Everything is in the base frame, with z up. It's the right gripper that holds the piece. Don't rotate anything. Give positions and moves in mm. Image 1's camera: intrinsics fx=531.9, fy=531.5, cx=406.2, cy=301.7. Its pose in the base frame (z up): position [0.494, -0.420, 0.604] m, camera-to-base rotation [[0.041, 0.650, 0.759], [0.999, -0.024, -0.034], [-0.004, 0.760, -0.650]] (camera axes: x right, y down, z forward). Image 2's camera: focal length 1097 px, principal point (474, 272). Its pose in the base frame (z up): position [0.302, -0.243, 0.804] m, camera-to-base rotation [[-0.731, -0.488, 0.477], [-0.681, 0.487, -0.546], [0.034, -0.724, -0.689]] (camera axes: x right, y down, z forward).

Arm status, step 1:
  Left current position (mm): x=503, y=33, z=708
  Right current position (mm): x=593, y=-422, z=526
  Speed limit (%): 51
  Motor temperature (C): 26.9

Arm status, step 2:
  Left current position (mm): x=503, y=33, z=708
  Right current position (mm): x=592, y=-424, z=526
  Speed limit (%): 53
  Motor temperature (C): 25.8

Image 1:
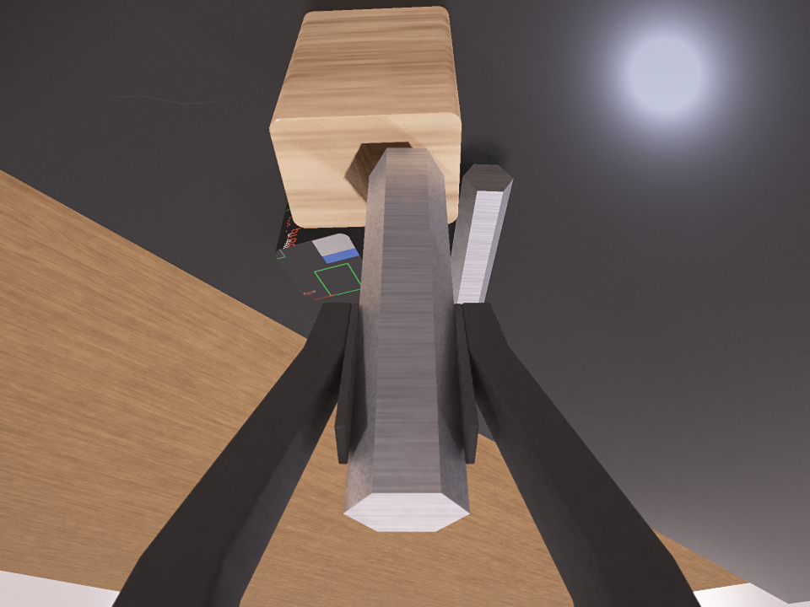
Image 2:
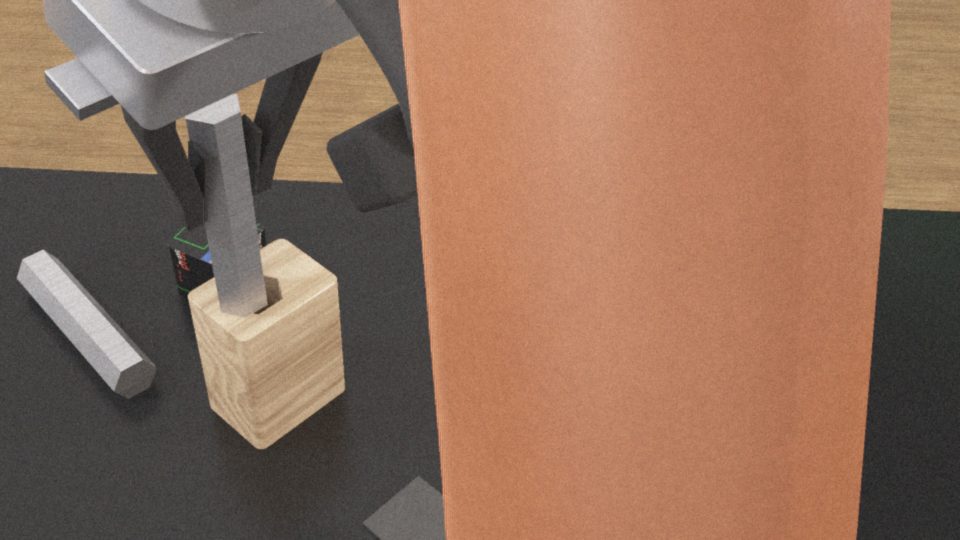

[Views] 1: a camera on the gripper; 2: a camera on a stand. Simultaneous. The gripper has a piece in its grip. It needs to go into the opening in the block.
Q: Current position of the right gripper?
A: x=592, y=-424, z=526

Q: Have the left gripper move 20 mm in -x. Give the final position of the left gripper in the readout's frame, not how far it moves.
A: x=483, y=33, z=708

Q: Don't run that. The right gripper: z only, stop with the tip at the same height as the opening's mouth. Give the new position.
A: x=592, y=-424, z=526
